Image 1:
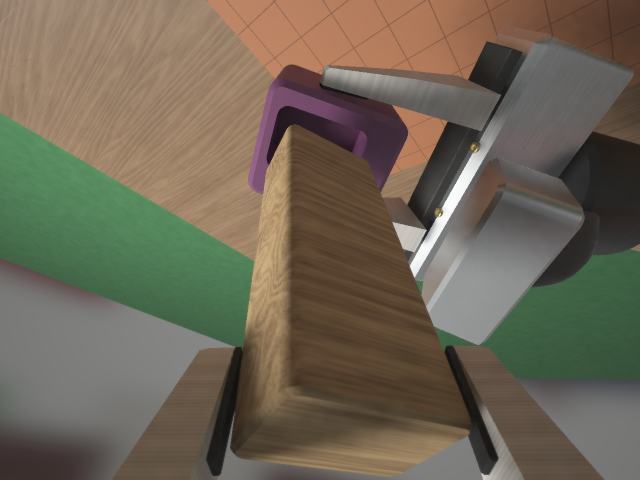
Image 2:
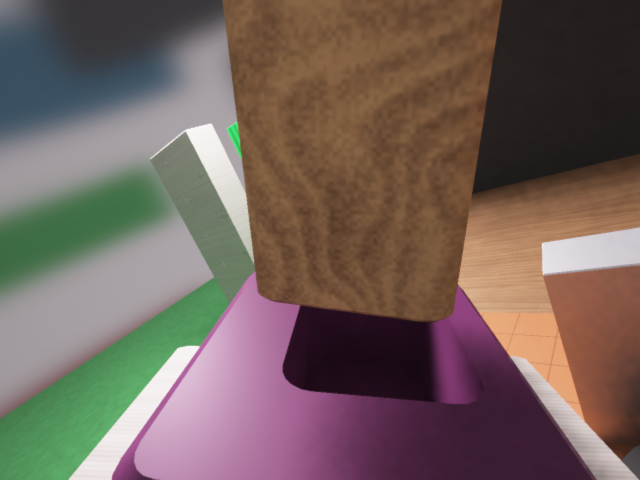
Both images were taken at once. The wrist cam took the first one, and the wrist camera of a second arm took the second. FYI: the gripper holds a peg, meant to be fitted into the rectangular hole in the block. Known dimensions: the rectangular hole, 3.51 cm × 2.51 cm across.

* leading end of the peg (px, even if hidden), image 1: (317, 168)
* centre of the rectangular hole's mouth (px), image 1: (315, 150)
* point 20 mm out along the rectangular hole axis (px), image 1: (314, 170)
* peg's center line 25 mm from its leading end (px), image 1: (322, 206)
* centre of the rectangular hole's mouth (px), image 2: (373, 317)
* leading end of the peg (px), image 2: (366, 251)
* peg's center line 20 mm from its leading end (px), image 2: (370, 108)
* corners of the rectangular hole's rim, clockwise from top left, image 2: (310, 271), (428, 278), (495, 407), (275, 388)
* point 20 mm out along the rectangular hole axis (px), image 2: (383, 197)
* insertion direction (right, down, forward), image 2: [-0.03, 0.95, 0.31]
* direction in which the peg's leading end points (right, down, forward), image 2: [0.03, 0.92, 0.40]
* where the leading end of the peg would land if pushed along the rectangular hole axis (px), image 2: (360, 322)
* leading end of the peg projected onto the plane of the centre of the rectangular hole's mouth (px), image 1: (318, 156)

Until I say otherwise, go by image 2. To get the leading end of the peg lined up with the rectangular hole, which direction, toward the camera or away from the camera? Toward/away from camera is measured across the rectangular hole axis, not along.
away

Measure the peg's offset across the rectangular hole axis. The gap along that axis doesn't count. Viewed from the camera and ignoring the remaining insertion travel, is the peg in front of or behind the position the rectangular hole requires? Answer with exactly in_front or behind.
in_front

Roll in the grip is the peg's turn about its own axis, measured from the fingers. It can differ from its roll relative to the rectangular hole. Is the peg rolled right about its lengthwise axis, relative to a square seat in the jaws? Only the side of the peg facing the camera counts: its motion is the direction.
no

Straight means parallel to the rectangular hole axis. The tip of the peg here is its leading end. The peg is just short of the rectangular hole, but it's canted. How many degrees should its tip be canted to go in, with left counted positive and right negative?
+2°

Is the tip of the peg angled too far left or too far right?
Too far right

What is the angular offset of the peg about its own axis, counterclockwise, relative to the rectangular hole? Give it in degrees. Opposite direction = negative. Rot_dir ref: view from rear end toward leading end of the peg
-10

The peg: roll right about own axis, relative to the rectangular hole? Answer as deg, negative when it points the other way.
-10

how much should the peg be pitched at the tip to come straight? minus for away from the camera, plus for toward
+6°

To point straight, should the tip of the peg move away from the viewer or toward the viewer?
toward

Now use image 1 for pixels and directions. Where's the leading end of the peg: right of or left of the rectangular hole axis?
right

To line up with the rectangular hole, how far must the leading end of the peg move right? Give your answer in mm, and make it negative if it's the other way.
-1.2
